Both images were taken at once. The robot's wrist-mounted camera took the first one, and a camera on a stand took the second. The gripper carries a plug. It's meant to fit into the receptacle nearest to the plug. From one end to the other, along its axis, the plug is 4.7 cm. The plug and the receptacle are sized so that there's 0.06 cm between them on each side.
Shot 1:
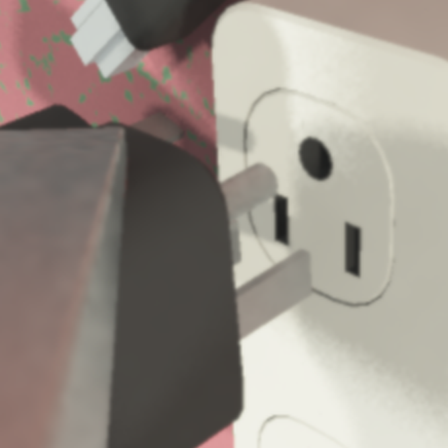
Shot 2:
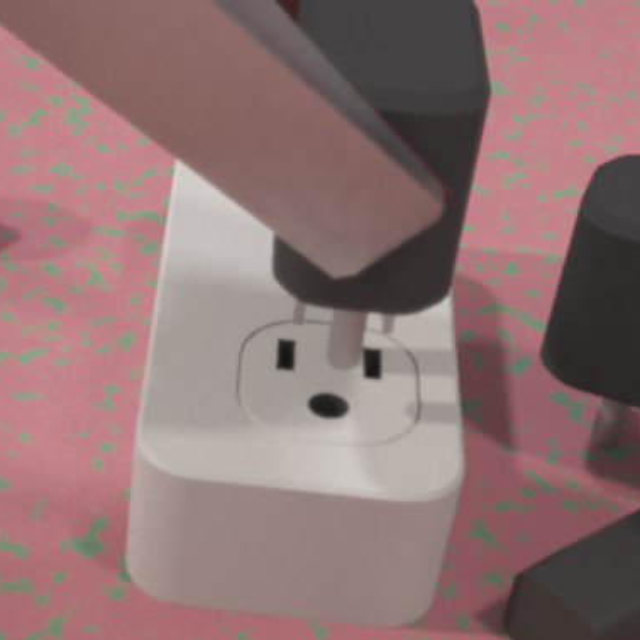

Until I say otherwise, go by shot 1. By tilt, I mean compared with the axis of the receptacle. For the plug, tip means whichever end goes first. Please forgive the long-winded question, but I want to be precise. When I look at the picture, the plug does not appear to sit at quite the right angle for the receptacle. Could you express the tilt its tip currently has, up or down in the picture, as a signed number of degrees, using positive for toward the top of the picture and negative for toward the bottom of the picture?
+2°

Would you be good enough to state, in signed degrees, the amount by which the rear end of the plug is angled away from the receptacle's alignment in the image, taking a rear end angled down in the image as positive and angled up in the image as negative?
+2°

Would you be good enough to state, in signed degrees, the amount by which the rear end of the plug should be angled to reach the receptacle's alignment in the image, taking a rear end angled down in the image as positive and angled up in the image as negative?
-2°

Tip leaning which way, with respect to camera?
Toward the camera.

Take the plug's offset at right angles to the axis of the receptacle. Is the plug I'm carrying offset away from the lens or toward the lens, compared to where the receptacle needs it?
It's offset away from the lens.

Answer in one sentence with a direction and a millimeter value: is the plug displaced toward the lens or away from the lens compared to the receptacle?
It is displaced 0.7 mm away from the lens.
